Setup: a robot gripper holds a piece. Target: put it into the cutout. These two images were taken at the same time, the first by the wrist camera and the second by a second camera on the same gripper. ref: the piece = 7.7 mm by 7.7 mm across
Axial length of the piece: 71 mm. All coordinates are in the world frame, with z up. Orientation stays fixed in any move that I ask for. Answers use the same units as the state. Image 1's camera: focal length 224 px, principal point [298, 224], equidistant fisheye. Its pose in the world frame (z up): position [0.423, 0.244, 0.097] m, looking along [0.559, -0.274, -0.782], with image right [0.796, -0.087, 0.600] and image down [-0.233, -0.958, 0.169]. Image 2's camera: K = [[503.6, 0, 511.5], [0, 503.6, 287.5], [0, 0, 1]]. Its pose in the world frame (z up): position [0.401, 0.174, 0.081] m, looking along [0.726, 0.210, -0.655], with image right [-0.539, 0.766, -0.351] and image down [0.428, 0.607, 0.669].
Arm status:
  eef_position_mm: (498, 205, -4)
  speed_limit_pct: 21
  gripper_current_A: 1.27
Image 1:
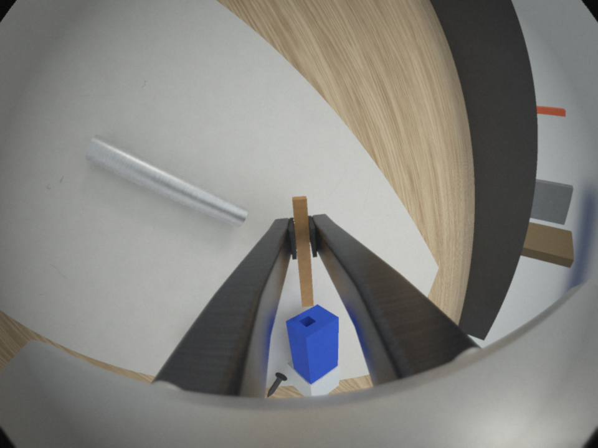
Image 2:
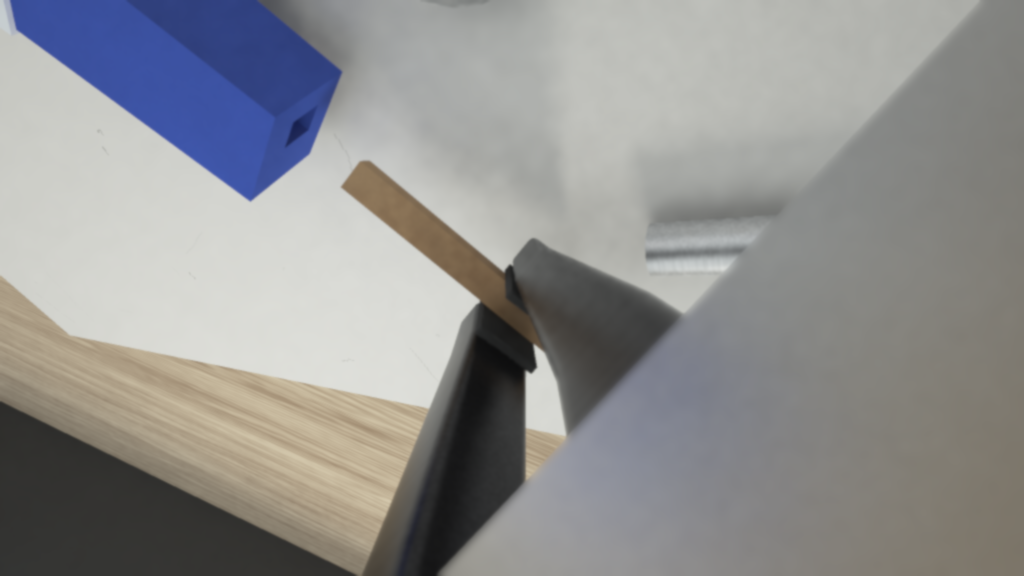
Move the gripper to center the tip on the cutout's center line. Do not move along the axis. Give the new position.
(496, 205, -3)
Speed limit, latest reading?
21%
